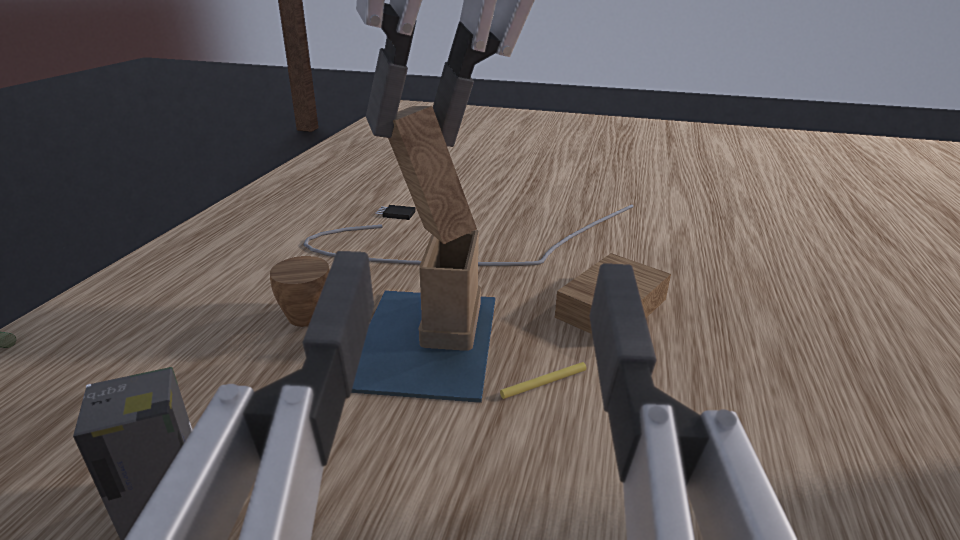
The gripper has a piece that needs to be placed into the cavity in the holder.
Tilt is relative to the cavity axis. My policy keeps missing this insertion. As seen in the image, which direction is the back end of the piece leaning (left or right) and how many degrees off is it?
Left, 19.4 degrees

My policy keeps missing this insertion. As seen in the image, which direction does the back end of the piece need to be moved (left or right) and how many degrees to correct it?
Right, 19.4 degrees

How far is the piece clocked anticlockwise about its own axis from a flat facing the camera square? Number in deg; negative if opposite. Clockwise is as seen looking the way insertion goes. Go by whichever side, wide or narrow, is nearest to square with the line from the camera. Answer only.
+10.7

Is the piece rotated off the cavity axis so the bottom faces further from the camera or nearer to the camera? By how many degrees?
7.8° nearer

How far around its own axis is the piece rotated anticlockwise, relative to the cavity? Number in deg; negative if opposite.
+26.4

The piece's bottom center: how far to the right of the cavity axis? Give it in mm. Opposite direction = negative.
-1

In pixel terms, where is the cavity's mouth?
[450, 247]

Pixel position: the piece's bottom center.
[449, 228]

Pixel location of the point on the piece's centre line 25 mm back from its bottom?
[433, 188]

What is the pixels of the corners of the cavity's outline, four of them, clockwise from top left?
[439, 230], [472, 231], [463, 267], [426, 265]

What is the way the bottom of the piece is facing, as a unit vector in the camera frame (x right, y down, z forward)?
[0.33, 0.87, 0.36]

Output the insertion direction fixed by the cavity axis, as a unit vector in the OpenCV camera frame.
[-0.01, 0.87, 0.49]

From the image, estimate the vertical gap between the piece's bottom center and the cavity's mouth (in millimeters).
12

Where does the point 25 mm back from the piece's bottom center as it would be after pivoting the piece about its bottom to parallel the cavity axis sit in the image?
[448, 188]

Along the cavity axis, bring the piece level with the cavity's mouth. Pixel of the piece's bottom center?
[449, 246]
